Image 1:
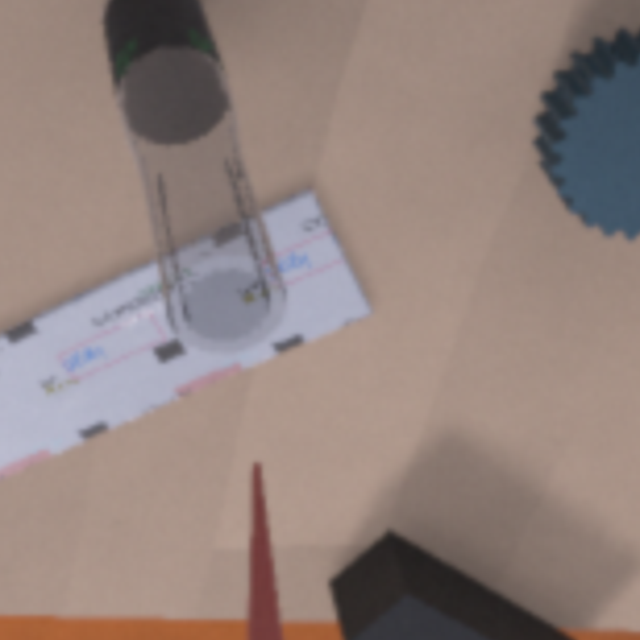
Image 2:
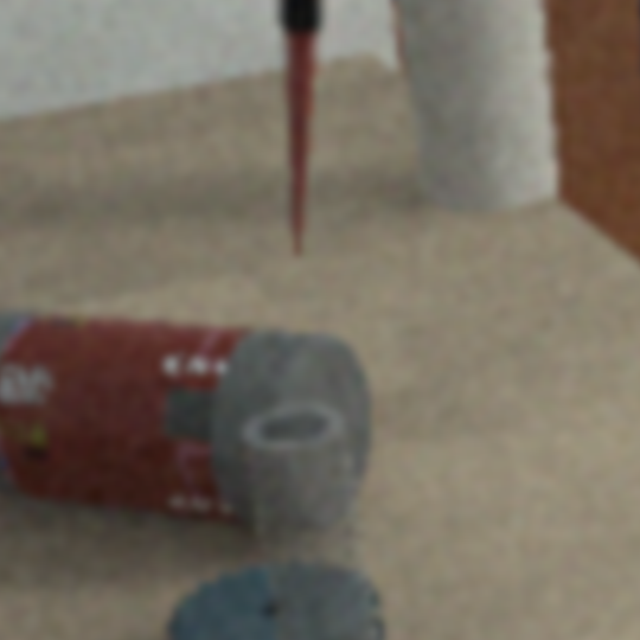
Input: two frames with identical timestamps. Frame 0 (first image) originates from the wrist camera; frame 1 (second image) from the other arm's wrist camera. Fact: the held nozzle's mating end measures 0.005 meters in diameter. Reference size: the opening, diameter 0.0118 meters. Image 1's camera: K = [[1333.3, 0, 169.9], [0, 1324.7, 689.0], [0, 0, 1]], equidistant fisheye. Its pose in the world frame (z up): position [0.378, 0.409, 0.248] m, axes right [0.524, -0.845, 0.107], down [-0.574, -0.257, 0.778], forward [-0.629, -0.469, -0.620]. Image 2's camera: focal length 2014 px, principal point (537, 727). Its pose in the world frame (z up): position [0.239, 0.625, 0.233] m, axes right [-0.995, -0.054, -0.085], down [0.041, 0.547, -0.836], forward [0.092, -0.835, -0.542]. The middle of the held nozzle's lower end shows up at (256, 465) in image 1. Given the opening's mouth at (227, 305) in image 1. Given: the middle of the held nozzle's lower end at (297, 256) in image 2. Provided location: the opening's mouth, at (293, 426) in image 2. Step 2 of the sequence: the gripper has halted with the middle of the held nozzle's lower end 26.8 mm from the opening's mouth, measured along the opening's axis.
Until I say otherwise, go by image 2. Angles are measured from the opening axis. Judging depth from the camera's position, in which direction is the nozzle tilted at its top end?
Toward the camera's position
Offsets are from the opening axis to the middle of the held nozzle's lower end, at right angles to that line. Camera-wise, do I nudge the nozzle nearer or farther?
nearer
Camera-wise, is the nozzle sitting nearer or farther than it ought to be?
farther
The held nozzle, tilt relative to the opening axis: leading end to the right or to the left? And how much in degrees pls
Left, 9 degrees
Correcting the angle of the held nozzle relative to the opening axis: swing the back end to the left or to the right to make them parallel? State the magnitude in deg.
Left, 9 degrees
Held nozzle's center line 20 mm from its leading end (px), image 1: (263, 601)
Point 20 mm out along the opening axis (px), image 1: (250, 398)
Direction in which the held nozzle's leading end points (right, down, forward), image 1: [0.00, -0.86, 0.51]
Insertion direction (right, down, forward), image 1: [-0.11, -0.78, 0.62]
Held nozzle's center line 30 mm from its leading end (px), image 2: (300, 56)
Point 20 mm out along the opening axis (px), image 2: (274, 306)
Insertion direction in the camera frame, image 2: [0.08, 0.84, 0.54]
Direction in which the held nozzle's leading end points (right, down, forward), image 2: [-0.08, 0.82, 0.57]
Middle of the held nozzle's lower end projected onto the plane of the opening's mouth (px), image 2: (322, 418)
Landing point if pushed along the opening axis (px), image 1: (226, 335)
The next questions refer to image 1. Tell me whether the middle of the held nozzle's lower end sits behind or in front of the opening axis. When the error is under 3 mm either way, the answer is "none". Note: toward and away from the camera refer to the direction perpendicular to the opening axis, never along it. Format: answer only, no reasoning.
Behind
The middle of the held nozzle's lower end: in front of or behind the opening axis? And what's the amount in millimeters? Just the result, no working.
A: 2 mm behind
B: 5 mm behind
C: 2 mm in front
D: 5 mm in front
B
